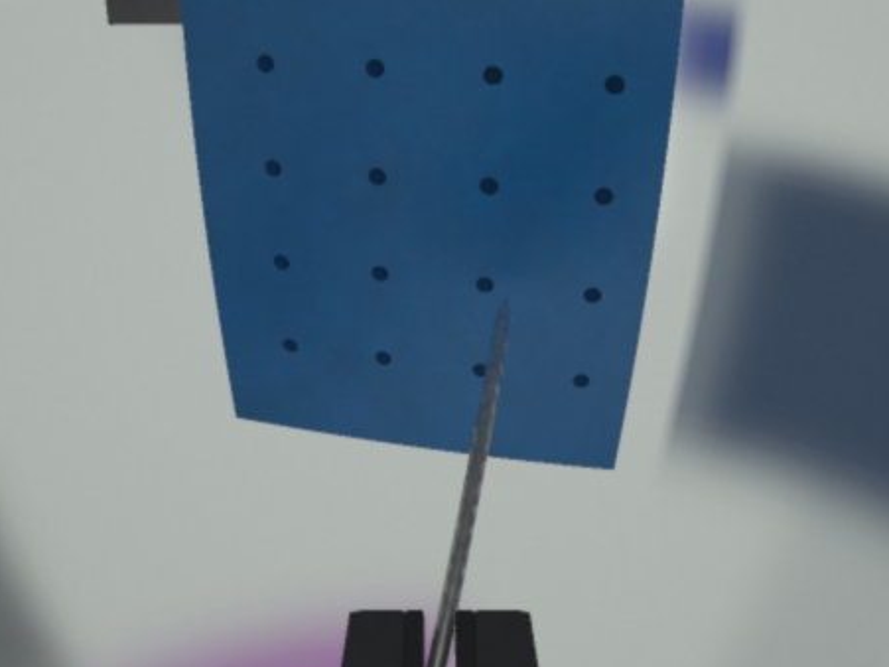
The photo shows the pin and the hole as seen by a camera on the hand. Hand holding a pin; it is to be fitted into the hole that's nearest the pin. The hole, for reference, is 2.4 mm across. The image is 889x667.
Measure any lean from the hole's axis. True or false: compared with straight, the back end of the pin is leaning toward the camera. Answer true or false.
false
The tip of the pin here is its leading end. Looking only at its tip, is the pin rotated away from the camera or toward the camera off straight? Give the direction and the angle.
Toward the camera, 25°
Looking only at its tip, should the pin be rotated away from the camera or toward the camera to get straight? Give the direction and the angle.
Away from the camera, 25°
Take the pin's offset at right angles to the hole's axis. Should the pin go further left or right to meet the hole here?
left
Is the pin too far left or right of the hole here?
right
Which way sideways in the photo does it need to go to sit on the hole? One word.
left
